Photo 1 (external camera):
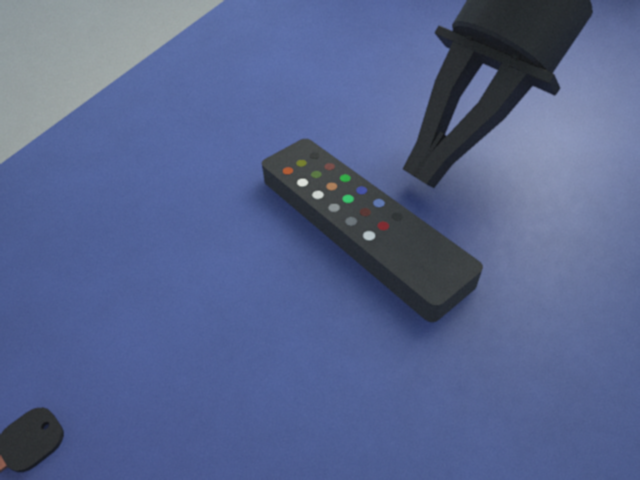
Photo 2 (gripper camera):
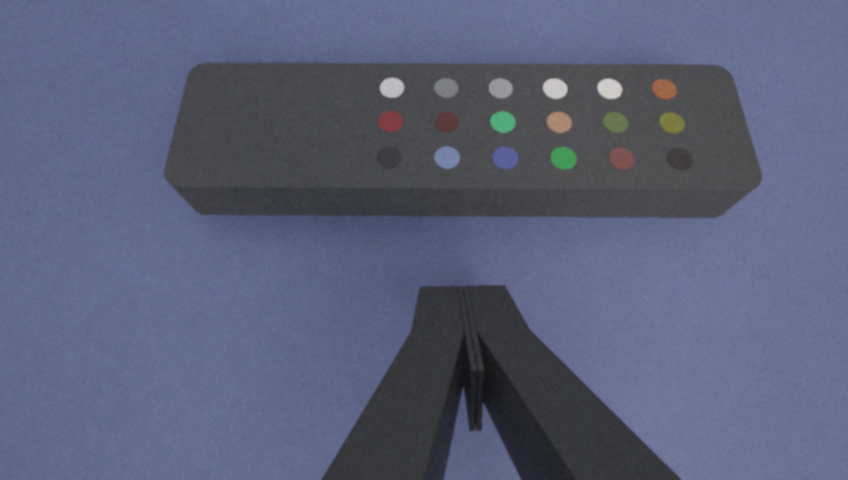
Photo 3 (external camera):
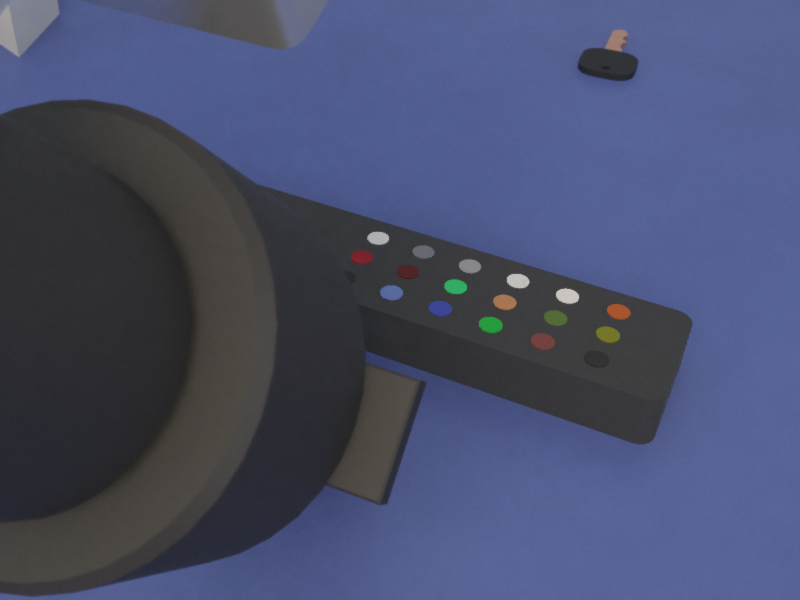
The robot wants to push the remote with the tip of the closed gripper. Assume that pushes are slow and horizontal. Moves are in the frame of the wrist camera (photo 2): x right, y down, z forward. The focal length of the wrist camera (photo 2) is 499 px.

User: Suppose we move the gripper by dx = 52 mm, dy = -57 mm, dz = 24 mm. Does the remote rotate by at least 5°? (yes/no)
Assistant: yes

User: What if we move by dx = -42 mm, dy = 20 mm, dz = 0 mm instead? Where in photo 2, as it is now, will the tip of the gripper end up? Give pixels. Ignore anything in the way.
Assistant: (298, 388)

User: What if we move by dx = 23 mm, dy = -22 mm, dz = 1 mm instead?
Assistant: (552, 226)

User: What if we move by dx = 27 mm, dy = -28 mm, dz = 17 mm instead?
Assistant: (550, 205)

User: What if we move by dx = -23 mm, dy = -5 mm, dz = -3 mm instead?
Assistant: (372, 295)

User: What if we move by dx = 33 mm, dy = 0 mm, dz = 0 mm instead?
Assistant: (592, 311)

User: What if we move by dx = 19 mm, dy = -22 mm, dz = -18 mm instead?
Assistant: (552, 224)
